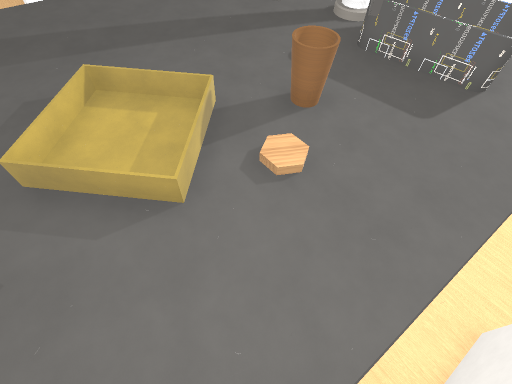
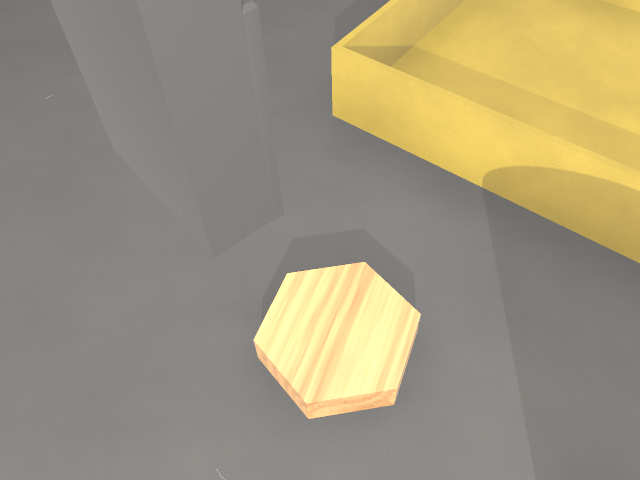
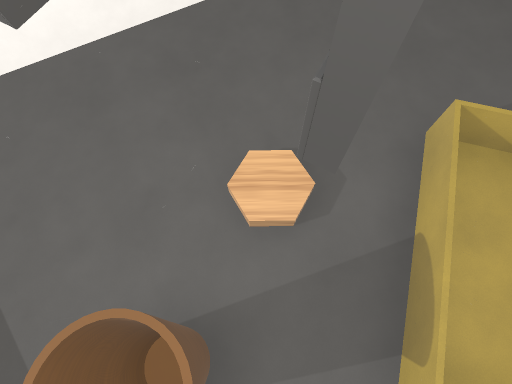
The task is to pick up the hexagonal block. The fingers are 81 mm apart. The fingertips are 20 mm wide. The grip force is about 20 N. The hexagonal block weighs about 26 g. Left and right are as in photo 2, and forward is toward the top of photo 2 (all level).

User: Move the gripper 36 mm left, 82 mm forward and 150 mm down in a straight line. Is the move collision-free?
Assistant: Yes.
